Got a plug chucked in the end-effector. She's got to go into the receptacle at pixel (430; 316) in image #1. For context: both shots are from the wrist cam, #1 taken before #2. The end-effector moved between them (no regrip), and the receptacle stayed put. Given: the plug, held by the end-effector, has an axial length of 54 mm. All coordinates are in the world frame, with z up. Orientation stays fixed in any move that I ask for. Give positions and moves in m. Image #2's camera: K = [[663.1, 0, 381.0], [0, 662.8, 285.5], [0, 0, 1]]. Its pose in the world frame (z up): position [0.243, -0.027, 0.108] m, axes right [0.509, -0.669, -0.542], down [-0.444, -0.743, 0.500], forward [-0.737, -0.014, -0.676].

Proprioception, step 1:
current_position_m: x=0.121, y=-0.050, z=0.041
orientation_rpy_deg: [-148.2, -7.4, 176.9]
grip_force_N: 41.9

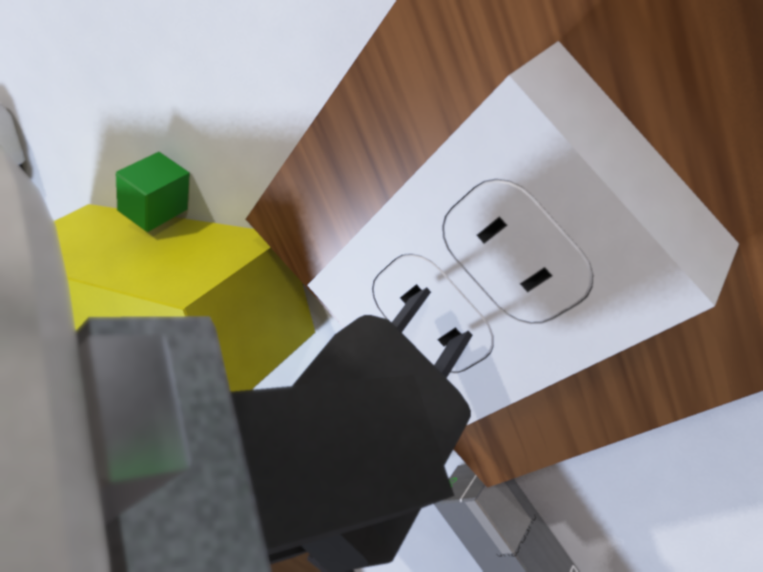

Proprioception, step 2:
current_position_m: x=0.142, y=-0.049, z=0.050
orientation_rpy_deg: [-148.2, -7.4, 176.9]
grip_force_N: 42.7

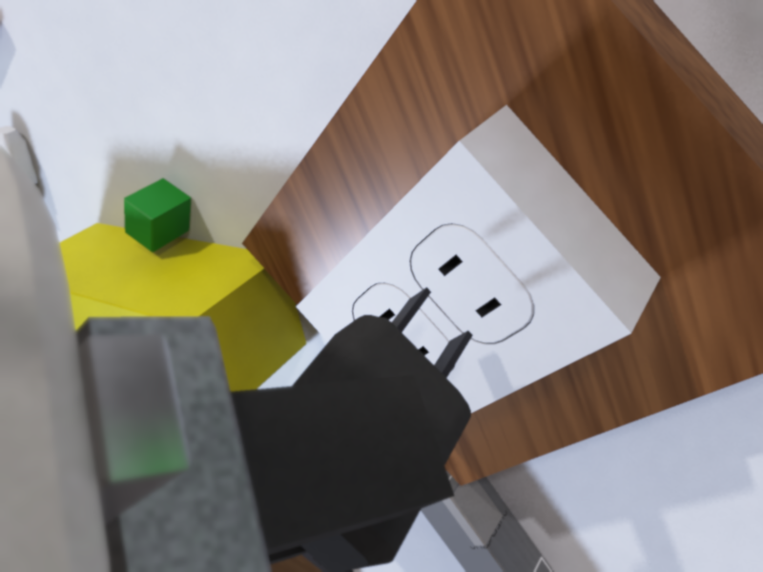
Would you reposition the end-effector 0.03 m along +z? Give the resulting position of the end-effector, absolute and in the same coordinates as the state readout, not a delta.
x=0.142, y=-0.049, z=0.080
